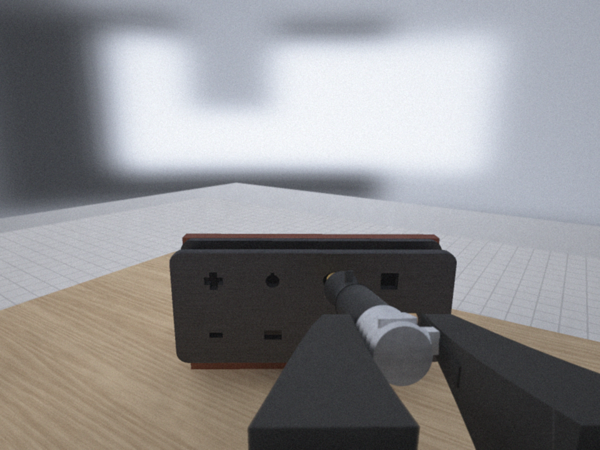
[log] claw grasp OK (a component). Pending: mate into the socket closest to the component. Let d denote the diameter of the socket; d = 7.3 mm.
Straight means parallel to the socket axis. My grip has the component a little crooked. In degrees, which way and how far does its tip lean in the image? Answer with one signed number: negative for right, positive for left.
7°
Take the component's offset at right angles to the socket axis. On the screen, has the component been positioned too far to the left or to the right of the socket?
It has been positioned too far to the right.
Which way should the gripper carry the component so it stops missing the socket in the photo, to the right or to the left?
It should carry it to the left.
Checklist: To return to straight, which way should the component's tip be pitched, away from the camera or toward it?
The tip should be pitched 10° toward the camera.
